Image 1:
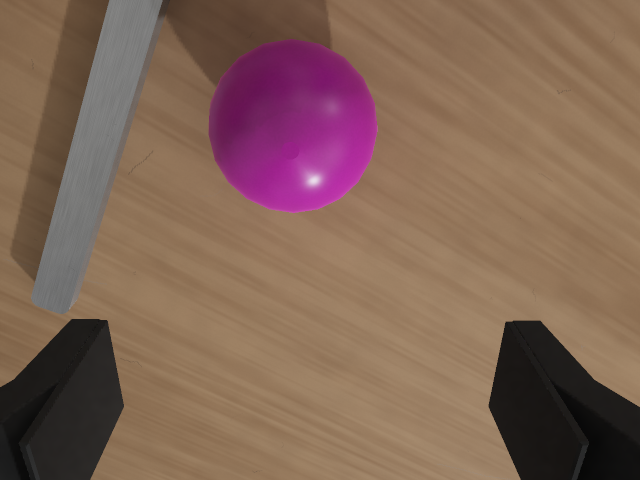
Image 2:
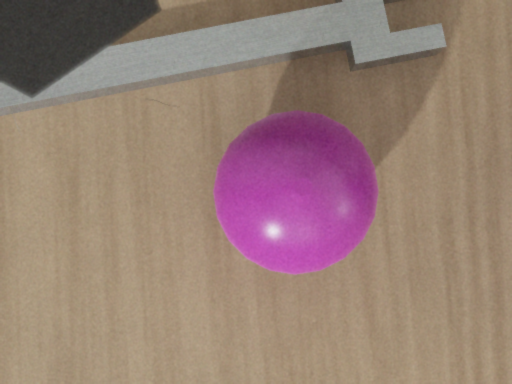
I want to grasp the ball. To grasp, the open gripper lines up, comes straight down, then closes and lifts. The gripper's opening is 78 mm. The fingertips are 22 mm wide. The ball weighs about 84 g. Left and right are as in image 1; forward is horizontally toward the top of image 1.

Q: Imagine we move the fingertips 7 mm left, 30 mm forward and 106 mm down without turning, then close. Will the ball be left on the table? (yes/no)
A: no

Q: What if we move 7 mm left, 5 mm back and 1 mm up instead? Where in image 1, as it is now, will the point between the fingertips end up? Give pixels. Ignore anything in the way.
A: (273, 388)

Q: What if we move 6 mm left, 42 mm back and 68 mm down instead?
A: (292, 336)

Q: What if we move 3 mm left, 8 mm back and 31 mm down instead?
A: (298, 314)

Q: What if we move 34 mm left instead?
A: (144, 365)

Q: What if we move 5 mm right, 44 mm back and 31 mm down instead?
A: (327, 415)

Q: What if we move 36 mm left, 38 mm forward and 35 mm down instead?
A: (155, 139)

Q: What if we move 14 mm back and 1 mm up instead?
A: (308, 422)

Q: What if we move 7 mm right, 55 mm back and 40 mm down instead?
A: (333, 421)
